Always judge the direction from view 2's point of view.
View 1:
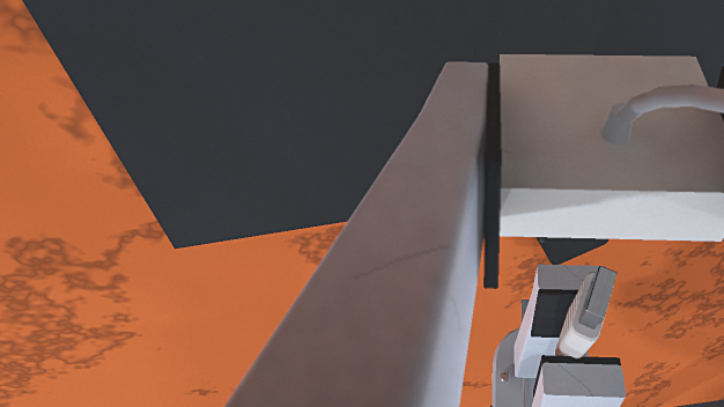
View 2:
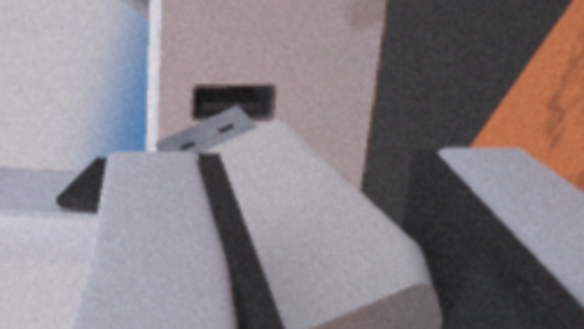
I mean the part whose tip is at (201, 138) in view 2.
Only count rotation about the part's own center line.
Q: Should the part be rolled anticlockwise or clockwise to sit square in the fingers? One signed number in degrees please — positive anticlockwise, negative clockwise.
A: -22
